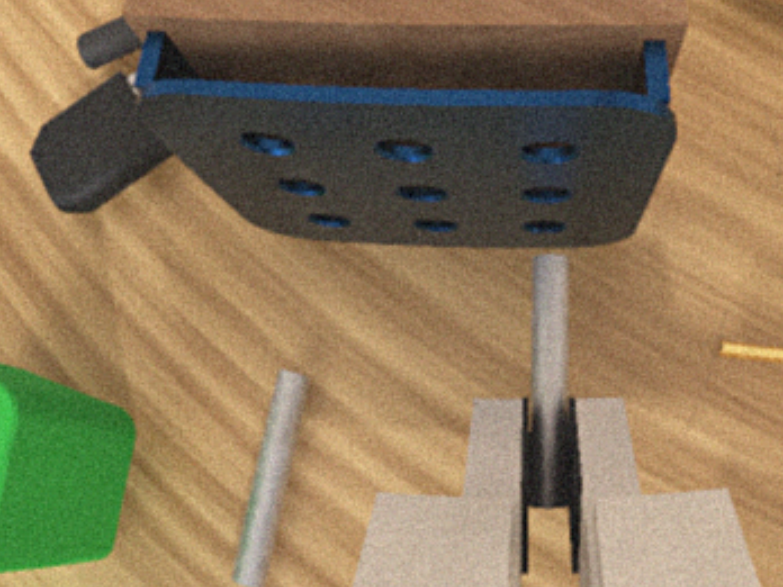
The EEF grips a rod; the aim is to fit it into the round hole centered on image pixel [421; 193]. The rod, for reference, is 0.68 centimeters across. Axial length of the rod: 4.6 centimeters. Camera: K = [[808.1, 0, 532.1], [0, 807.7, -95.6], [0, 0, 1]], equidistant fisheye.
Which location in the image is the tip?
(551, 257)
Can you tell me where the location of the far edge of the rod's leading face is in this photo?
(549, 260)
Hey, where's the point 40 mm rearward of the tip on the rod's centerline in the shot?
(548, 472)
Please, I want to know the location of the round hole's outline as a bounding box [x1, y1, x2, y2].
[397, 186, 446, 200]
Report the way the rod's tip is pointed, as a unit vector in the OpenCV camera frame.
[0.02, -0.82, 0.58]
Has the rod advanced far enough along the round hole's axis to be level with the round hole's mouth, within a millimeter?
no
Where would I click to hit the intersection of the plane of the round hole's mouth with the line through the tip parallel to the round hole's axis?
(550, 224)
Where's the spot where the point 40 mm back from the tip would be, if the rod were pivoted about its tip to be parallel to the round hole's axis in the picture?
(552, 472)
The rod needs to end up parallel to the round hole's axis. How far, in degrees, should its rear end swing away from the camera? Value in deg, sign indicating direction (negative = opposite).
-3
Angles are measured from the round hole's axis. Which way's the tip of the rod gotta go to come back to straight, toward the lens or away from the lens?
Away
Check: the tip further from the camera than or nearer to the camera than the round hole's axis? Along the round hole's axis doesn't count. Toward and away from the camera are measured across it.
further
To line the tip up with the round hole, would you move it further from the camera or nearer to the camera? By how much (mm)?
nearer, 17 mm
